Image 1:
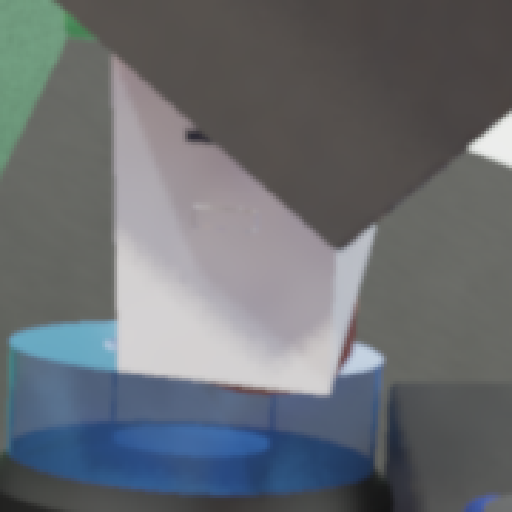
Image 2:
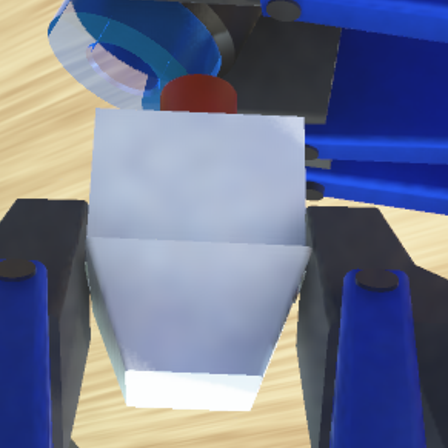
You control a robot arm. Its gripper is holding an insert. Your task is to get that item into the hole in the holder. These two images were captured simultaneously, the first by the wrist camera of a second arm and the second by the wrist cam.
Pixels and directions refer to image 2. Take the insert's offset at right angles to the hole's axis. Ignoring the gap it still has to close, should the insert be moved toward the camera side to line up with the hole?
No

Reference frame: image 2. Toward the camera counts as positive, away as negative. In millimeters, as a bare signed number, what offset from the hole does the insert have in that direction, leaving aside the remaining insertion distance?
9.8

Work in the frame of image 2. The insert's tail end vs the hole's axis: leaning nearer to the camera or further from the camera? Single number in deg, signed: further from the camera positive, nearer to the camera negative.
-8
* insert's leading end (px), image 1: (265, 348)
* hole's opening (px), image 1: (196, 347)
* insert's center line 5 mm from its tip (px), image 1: (267, 277)
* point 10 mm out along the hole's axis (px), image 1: (203, 200)
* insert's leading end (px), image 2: (198, 94)
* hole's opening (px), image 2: (122, 69)
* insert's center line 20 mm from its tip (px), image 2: (195, 222)
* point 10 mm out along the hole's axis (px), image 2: (91, 123)
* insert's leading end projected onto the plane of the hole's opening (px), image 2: (205, 81)
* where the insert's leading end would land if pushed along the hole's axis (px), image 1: (263, 384)
